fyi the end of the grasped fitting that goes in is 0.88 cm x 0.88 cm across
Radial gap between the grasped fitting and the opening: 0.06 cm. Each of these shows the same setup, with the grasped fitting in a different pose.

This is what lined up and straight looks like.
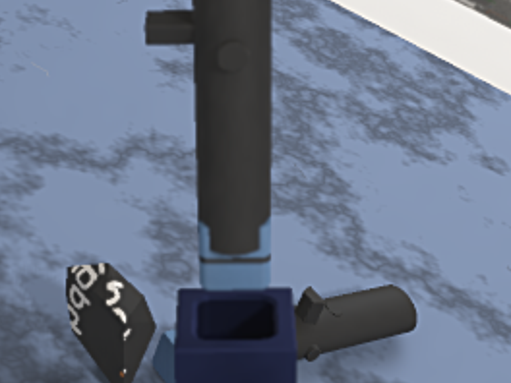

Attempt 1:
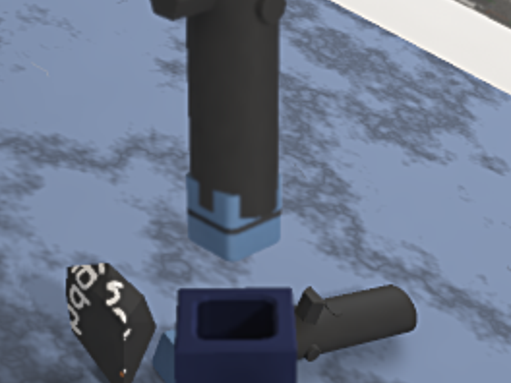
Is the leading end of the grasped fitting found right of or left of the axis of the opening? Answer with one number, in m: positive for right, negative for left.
0.0000
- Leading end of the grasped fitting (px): (234, 239)
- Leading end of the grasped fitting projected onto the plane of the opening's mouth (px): (235, 324)
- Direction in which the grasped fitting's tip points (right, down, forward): [0.01, 0.86, 0.50]
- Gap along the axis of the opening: 0.0123 m

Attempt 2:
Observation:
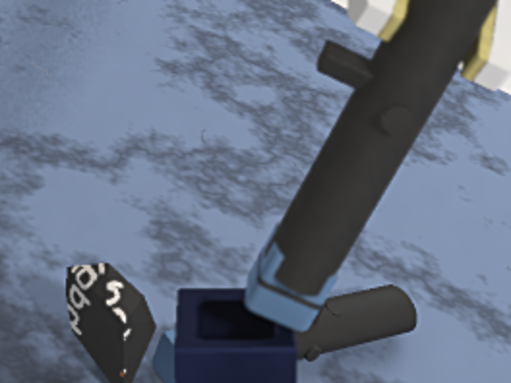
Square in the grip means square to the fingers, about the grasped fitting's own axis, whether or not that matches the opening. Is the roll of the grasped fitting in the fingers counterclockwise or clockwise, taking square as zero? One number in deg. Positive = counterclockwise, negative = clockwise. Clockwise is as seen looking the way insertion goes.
0
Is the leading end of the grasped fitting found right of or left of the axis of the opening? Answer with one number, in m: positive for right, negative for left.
0.0052
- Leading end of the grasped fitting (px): (276, 303)
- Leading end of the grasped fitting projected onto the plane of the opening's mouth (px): (276, 317)
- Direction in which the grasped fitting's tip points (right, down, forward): [-0.42, 0.78, 0.47]
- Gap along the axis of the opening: 0.0020 m

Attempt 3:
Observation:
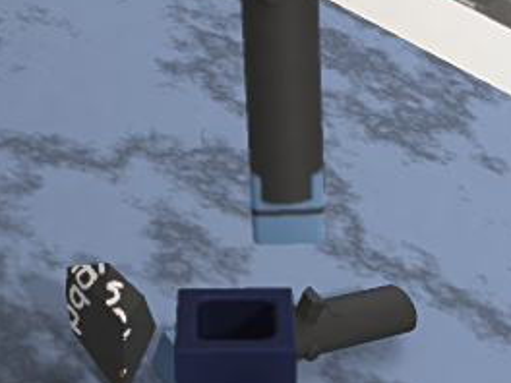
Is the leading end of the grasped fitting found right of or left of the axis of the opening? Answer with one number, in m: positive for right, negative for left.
0.0068
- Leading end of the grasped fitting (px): (289, 231)
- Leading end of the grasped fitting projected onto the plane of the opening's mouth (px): (288, 315)
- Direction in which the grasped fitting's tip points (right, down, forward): [0.06, 0.92, 0.39]
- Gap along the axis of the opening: 0.0122 m

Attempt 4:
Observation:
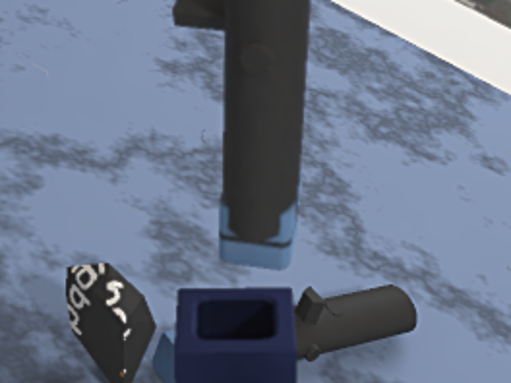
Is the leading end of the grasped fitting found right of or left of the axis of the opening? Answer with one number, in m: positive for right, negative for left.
0.0030
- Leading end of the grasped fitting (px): (258, 244)
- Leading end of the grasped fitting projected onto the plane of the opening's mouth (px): (258, 322)
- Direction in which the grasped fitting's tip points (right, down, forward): [-0.01, 0.74, 0.67]
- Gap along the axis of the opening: 0.0114 m

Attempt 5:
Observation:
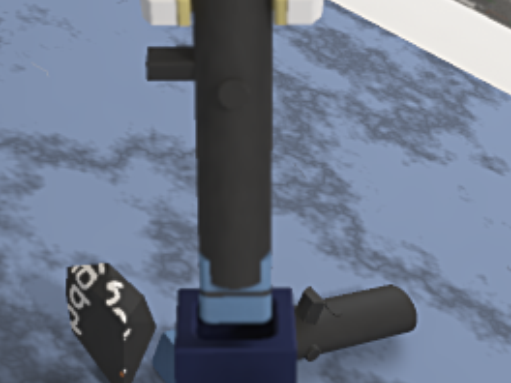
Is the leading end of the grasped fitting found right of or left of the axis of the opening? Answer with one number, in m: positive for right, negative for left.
0.0001
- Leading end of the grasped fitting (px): (235, 304)
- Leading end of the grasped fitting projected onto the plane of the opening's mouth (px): (235, 323)
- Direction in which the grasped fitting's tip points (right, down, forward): [0.01, 0.87, 0.50]
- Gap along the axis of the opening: 0.0028 m

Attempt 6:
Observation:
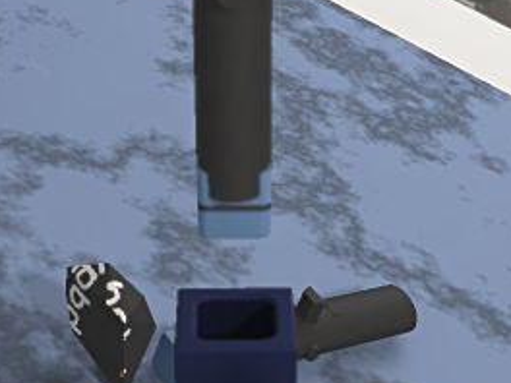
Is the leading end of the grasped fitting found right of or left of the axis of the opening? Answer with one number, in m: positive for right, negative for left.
0.0000
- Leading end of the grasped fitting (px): (234, 222)
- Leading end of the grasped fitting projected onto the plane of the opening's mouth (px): (235, 316)
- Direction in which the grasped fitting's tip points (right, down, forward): [0.01, 0.87, 0.50]
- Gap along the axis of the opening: 0.0137 m

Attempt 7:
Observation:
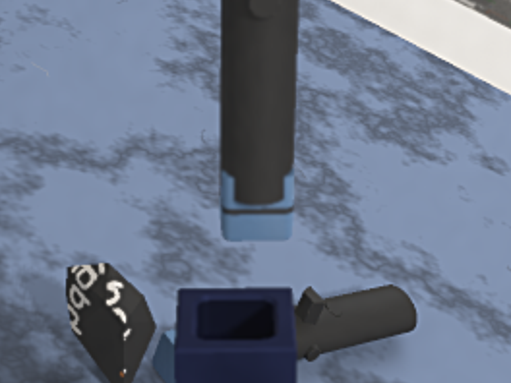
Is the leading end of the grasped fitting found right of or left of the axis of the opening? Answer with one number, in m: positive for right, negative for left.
0.0026
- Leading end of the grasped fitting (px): (255, 225)
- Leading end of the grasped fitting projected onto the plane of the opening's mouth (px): (255, 303)
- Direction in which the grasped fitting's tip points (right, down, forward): [-0.01, 0.86, 0.50]
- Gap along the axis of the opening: 0.0117 m
